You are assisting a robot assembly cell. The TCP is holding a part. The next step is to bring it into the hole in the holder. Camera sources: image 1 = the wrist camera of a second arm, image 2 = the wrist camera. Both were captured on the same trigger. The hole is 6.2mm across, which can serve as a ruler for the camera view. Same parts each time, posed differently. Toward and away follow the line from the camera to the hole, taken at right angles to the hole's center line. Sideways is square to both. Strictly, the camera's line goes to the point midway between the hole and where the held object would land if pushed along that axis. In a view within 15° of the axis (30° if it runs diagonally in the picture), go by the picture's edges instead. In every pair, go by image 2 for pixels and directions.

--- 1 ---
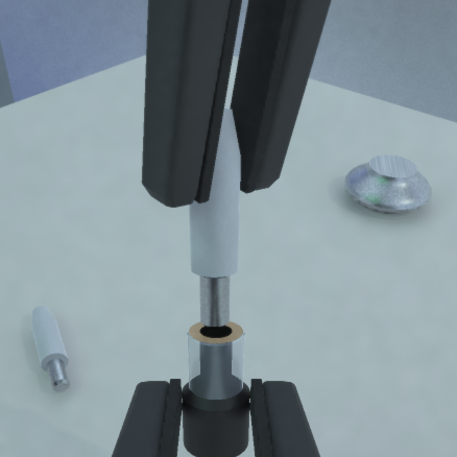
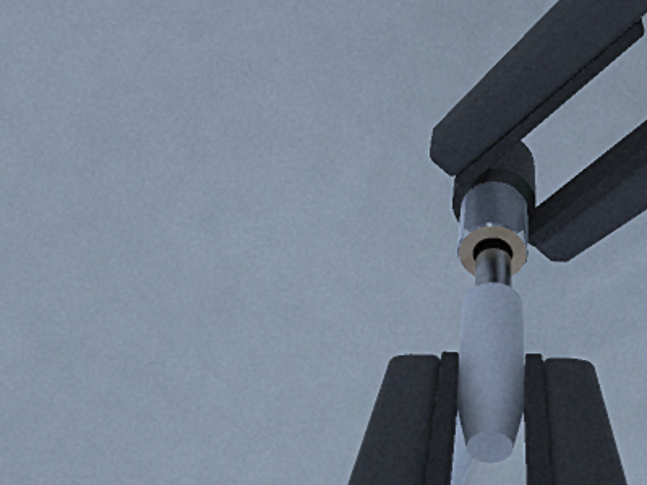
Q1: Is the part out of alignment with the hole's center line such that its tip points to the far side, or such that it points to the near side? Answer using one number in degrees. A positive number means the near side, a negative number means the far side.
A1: 0

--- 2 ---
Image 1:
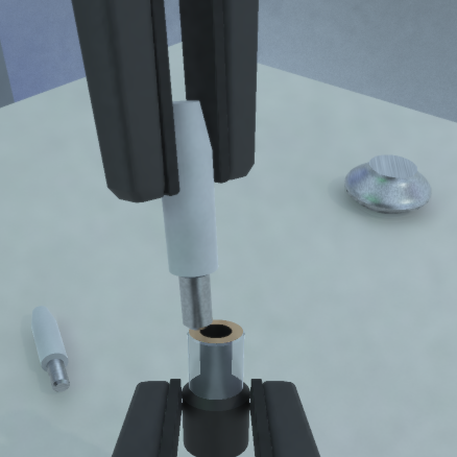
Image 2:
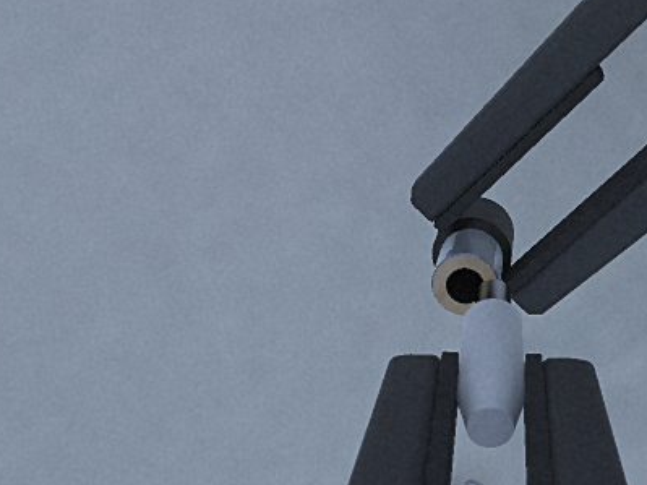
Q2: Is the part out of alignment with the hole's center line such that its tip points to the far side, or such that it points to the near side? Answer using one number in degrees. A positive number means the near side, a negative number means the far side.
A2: 1

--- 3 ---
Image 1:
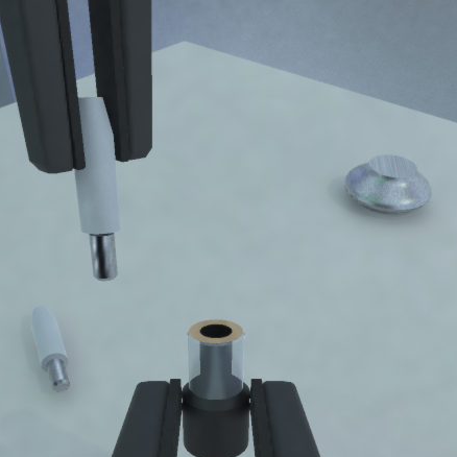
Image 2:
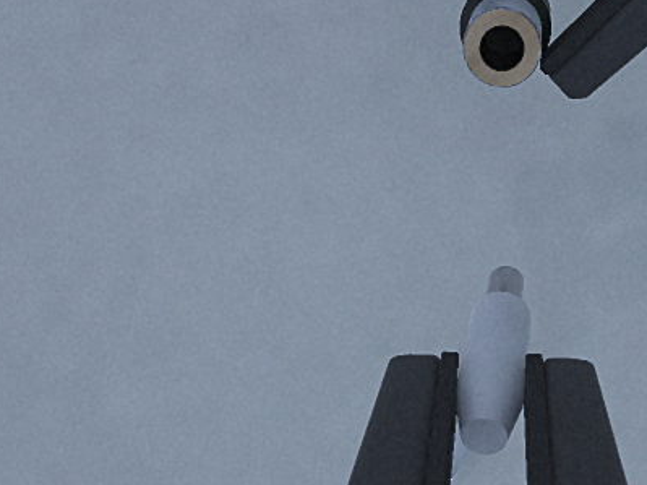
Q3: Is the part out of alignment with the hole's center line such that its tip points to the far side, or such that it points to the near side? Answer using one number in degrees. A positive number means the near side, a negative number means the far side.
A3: 3

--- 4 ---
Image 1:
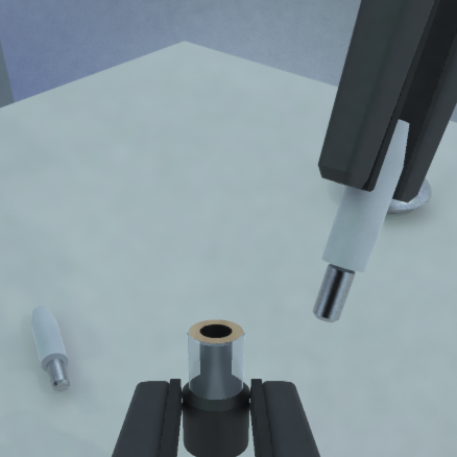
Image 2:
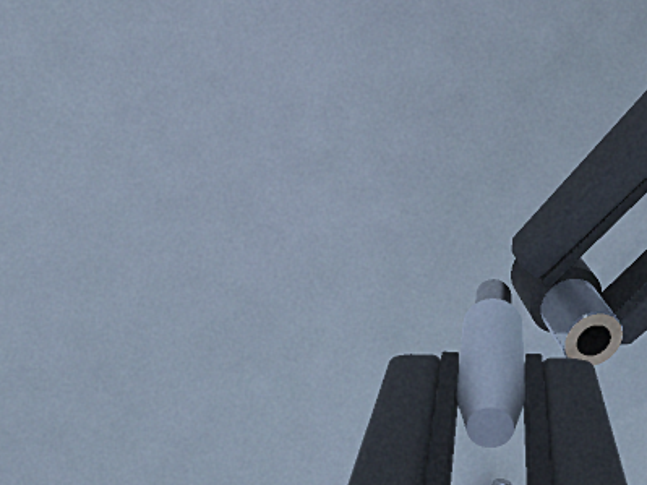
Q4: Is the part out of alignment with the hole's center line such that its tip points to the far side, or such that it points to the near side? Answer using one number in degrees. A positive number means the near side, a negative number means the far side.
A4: -12

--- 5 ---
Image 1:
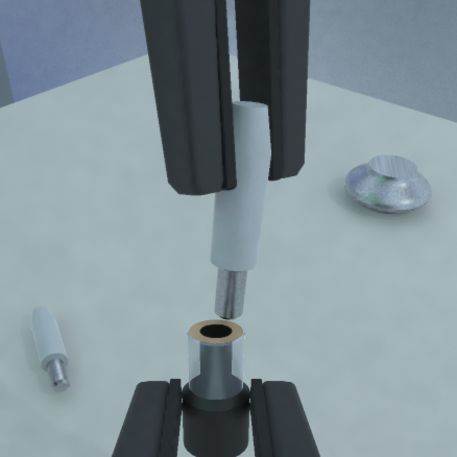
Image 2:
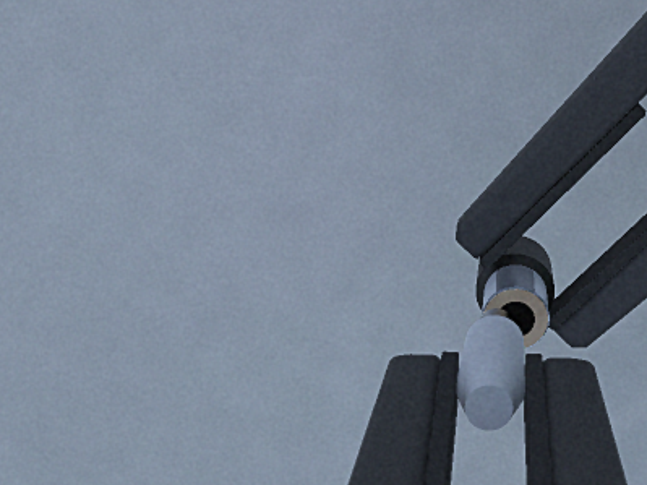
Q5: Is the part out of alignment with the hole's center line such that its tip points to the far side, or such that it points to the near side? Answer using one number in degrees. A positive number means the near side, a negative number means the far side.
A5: -6
